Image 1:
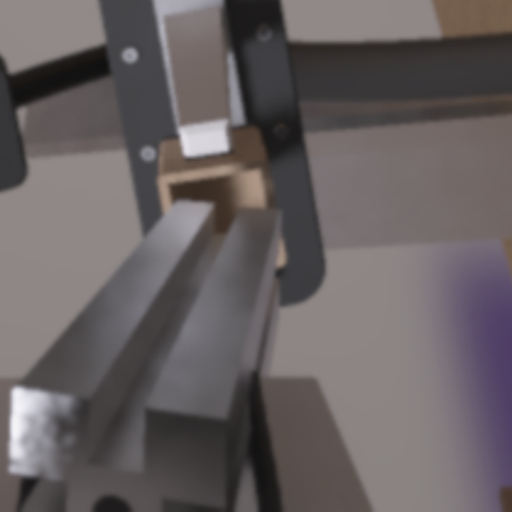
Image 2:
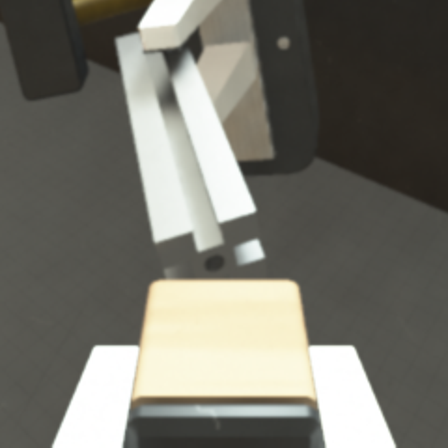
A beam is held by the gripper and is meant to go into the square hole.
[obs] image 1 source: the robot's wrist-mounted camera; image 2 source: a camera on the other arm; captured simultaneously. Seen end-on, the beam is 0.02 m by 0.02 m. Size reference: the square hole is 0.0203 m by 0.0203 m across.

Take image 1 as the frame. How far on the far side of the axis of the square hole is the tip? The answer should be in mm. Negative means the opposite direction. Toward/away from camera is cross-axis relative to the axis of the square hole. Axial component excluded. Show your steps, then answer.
Image 1: tip at (226, 258), square hole at (222, 221)
Image 2: tip at (214, 263), square hole at (224, 342)
Let g be the gap along the axis, d the offset away from image 1's camera, and s the offset to the right in image 1
s ≈ 0.1 mm
In image 1 it looks 6.8 mm out along the axis: 0.43 g + 0.9 d = 6.8
In image 2 it looks 13.7 mm out along the axis: 0.7 g + 0.04 d - 0.71 s = 13.7
Solving: g = 19.8 mm, d = -1.9 mm
So: -1.9
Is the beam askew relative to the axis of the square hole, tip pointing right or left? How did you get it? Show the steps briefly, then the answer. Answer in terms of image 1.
Tip at (226, 258)
50 mm back along its center line: (182, 360)
If it were straight, that would be at (249, 447)
The difference has a component of 56.7 px left
At about 7.56 px/mm, that's 56.7 / 7.56 = 7.5 mm
Its tail end leans asin(7.5 / 50) = 9° that way, so its tip points right
So: Right
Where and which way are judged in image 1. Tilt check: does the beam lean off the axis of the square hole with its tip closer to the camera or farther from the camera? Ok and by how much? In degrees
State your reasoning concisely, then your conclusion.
Tip at (226, 258)
50 mm back along its center line: (182, 360)
If it were straight, that would be at (249, 447)
The difference has a component of 82.4 px closer to the camera
At about 7.1 px/mm, that's 82.4 / 7.1 = 11.6 mm
Its tail end leans asin(11.6 / 50) = 13° that way, so its tip points farther from the camera
So: 13° farther
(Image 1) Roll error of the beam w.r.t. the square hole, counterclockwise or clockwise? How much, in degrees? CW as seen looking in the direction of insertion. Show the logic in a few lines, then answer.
Across its tip, its midline runs from (175, 253) to (279, 263)
Matched to the square hole, that would run from (176, 262) to (278, 253)
So it's rolled about 11° clockwise
So: 11° clockwise
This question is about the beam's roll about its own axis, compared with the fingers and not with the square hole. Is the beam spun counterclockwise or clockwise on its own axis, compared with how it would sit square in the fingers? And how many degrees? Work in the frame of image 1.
3° clockwise
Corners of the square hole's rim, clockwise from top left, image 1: (167, 183), (260, 169), (276, 258), (183, 271)
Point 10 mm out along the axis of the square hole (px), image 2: (224, 298)
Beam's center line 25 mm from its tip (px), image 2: (190, 181)
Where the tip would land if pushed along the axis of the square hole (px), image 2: (212, 343)
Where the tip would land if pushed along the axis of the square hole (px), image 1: (221, 212)
